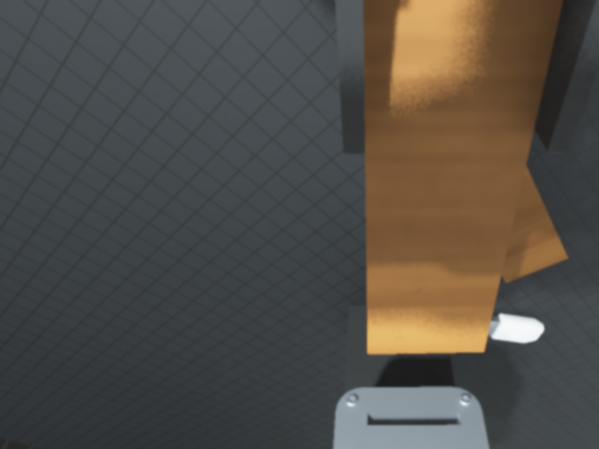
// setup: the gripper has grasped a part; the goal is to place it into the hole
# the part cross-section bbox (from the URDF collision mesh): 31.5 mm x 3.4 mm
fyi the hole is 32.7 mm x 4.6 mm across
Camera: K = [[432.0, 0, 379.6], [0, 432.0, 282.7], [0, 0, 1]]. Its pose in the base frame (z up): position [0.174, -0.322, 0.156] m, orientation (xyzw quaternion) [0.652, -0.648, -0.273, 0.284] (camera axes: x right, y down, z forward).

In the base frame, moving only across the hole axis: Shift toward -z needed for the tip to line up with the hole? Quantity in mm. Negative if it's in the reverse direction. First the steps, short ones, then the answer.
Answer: Move to the right ≈ -0.2 mm, along [0.00, -0.98, 0.21]
Move further from the camera ≈ 1.3 mm, along [0.00, -0.21, -0.98]
z: -0.2 × 0.21 + 1.3 × -0.98 = -1.3 mm
Answer: 1.3
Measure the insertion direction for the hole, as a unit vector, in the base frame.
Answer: [-1.00, 0.00, 0.00]
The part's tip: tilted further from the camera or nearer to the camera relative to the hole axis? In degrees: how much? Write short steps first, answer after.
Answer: If it were straight, the part would be seen about 36° from end-on
It's seen about 44° from end-on
Its rear end leans 44 - 36 = 8° further from the camera, so its tip points nearer to the camera
Answer: 8° nearer
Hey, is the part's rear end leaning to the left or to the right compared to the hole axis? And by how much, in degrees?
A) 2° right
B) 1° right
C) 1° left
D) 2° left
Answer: D
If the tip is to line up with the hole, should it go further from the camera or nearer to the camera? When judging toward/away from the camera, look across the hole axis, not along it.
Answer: further
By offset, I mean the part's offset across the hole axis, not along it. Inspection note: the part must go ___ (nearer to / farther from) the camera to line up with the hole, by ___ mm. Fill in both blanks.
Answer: Farther from, 1.3 mm
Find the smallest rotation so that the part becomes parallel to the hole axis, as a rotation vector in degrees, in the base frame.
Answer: [0, -9, 0]
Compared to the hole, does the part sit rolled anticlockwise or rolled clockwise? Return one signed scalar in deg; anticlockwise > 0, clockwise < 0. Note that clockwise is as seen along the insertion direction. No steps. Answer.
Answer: 1
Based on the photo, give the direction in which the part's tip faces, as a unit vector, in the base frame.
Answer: [-0.99, 0.00, 0.15]
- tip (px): [425, 348]
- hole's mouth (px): [413, 419]
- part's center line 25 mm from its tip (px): [432, 275]
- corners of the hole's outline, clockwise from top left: [367, 413], [459, 412], [461, 424], [367, 425]
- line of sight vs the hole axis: 27°
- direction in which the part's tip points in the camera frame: [-0.01, 0.79, 0.61]
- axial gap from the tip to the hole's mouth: 44.2 mm
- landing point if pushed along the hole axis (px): [414, 422]
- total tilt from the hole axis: 9°
